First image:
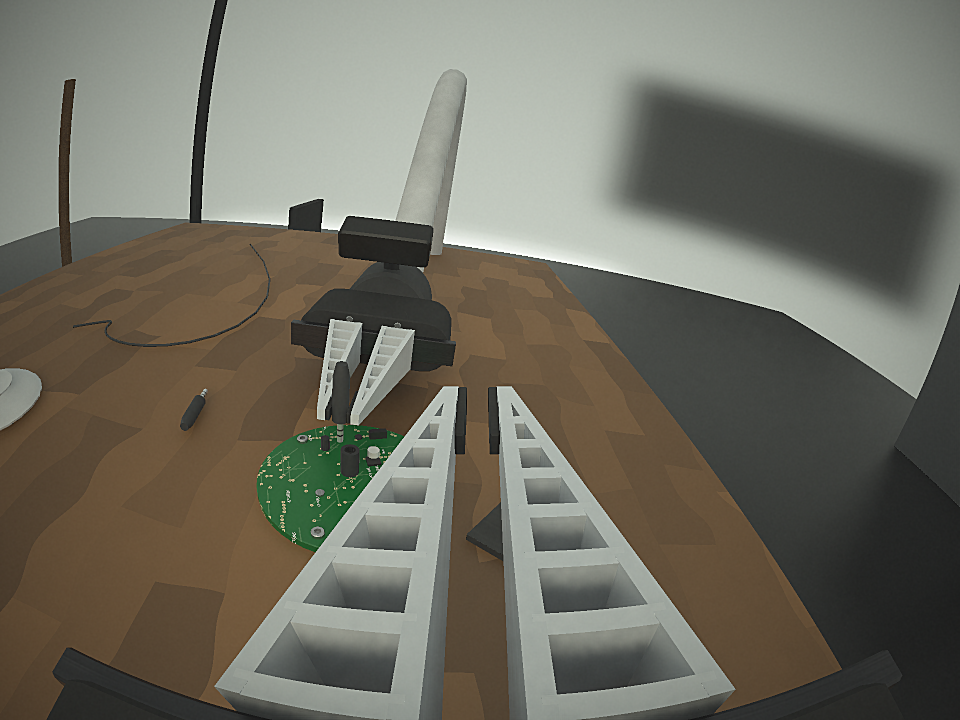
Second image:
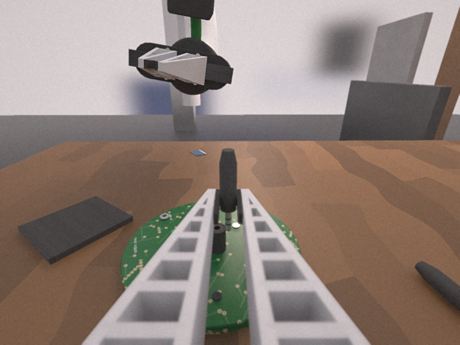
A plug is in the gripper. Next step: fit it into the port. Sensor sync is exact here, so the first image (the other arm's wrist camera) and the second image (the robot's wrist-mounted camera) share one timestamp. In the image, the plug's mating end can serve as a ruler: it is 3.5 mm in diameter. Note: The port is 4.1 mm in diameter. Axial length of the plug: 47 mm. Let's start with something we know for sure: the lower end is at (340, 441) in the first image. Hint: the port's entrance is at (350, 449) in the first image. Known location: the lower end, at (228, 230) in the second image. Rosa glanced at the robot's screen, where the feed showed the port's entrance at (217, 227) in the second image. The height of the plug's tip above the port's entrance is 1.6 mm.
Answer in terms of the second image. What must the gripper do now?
Shift the plug 6.3 mm left and 4.3 mm away from the camera. Then guide it straight in.
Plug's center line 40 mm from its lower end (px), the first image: (341, 375)
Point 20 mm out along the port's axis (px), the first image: (350, 418)
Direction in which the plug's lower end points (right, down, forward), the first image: [-0.17, 0.90, 0.40]
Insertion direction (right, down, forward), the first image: [-0.17, 0.90, 0.40]
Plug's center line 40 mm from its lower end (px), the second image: (228, 162)
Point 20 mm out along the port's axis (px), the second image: (216, 197)
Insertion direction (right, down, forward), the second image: [0.00, 0.92, 0.40]
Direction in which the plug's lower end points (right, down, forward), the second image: [0.00, 0.92, 0.40]
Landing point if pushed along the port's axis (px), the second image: (228, 232)
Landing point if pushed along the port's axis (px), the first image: (340, 443)
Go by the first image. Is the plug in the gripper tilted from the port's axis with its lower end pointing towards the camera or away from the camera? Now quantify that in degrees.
0°
